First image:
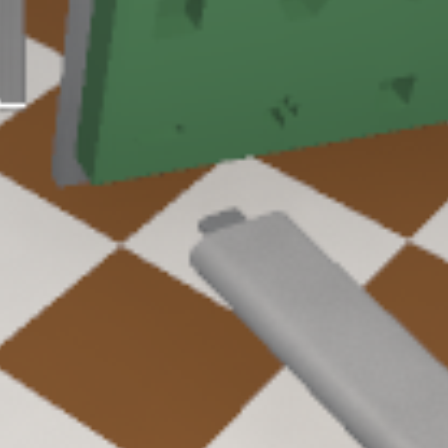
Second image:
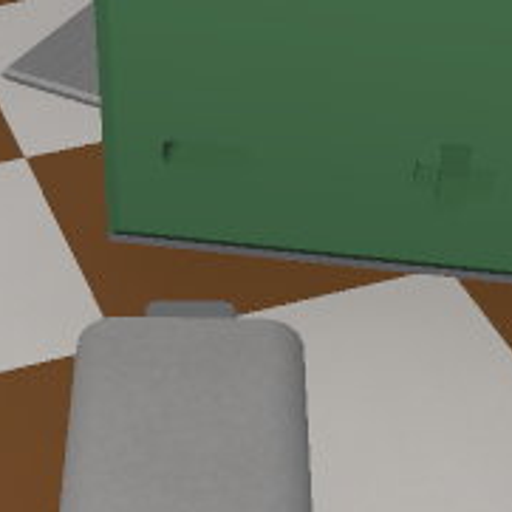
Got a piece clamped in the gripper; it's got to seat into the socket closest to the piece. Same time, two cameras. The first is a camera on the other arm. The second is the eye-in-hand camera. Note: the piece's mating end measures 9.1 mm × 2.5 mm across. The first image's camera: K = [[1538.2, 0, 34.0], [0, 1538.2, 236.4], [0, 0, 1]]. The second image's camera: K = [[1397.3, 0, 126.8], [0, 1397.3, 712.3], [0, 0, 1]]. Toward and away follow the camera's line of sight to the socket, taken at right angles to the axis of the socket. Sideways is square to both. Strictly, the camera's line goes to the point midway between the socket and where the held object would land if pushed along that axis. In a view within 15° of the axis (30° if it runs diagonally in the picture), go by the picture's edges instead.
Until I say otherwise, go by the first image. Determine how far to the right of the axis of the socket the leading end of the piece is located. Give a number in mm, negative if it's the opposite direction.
+0.5
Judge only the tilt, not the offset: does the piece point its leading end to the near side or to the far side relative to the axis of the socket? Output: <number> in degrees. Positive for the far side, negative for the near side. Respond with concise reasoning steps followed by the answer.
If it were straight, the piece would be seen about 50° from end-on
It's seen about 56° from end-on
Its back end leans 56 - 50 = 6° to the far side, so its leading end points to the near side
So: -6
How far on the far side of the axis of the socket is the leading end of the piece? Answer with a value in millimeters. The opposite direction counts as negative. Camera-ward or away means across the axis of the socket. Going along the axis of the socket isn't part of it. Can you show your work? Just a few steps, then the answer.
The first image: leading end at (216, 217), socket at (159, 134)
The second image: leading end at (191, 311), socket at (206, 156)
Let g be the gap along the axis, d the offset away from the first image's camera, and s the offset to the right in the first image
s ≈ 0.5 mm
In the first image it looks 18.8 mm out along the axis: 0.72 g + 0.69 d = 18.8
In the second image it looks 3.9 mm across the axis (right is positive): 0.77 d + 0.64 s = 3.9
Solving: g = 21.7 mm, d = 4.6 mm
So: +4.6
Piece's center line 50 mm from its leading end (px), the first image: (393, 395)
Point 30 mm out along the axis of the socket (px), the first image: (224, 236)
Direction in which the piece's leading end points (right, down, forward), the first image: [-0.51, -0.60, 0.61]
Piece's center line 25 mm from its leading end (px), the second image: (186, 484)
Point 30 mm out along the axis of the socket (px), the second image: (141, 331)
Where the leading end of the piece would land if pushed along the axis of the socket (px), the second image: (232, 190)
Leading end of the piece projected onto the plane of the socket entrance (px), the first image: (170, 147)
